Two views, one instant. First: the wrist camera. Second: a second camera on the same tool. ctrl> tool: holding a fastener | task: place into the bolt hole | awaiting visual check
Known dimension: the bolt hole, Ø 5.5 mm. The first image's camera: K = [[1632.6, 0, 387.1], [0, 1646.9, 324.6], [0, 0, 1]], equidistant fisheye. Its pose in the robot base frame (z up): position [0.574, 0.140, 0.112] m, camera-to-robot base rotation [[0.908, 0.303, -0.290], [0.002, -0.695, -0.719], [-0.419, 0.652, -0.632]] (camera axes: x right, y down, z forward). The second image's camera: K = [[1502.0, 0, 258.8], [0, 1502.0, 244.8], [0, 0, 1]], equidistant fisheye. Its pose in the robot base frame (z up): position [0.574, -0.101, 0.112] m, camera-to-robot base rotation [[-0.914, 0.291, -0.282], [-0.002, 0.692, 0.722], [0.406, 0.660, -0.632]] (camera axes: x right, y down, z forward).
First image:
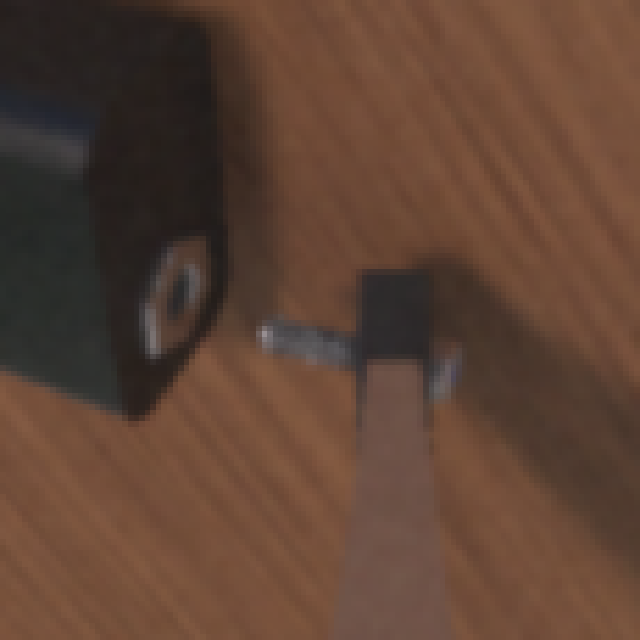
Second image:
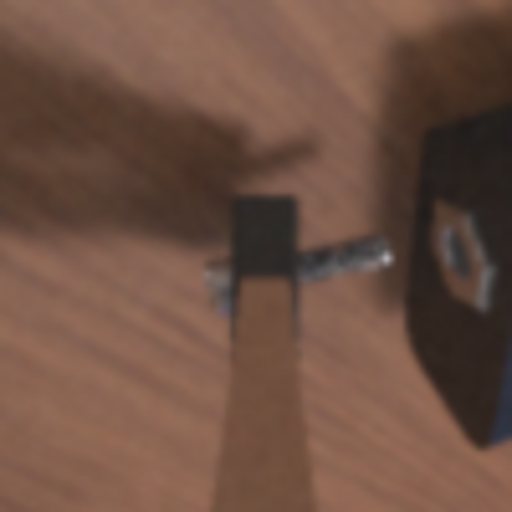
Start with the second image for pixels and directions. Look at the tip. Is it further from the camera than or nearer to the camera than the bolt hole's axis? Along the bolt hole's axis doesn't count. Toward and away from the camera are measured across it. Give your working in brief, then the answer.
The second image: tip at (383, 248), bolt hole at (456, 255)
The first image: tip at (267, 333), bolt hole at (181, 295)
Let g be the gap along the axis, d the offset away from the second image's camera, and s the offset downward in the second image
s ≈ -3.4 mm
In the second image it looks 7.5 mm out along the axis: 0.92 g + 0.4 d = 7.5
In the first image it looks 0.8 mm across the axis (down is positive): -0.98 d + 0.19 s = 0.8
Solving: g = 8.8 mm, d = -1.5 mm
So: nearer

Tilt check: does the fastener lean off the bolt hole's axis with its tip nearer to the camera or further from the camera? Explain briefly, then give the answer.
Tip at (383, 248)
10 mm back along its center line: (296, 269)
If it were straight, that would be at (301, 275)
The difference has a component of 3.0 px further from the camera
At about 2.76 px/mm, that's 3.0 / 2.76 = 1.1 mm
Its tail end leans asin(1.1 / 10) = 6° that way, so its tip points nearer to the camera
So: nearer

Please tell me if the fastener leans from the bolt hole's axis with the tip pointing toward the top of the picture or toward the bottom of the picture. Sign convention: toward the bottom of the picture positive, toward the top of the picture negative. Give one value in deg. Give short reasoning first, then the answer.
Tip at (383, 248)
10 mm back along its center line: (296, 269)
If it were straight, that would be at (301, 275)
The difference has a component of 7.1 px toward the top of the picture
At about 9.17 px/mm, that's 7.1 / 9.17 = 0.8 mm
Its tail end leans asin(0.8 / 10) = 5° that way, so its tip points toward the bottom of the picture
So: 5
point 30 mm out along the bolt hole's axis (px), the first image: (452, 389)
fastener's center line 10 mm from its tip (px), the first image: (359, 353)
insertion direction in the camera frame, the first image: [-0.91, -0.30, 0.29]
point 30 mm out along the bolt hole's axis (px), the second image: (212, 337)
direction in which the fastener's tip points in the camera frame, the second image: [0.96, -0.23, 0.17]
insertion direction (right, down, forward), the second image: [0.91, -0.29, 0.28]
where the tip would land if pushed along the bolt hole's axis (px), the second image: (452, 225)
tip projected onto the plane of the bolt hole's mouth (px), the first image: (192, 307)

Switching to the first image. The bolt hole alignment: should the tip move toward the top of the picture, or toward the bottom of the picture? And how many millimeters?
0.8 mm up

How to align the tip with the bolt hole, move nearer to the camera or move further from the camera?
nearer

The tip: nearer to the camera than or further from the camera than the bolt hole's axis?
further
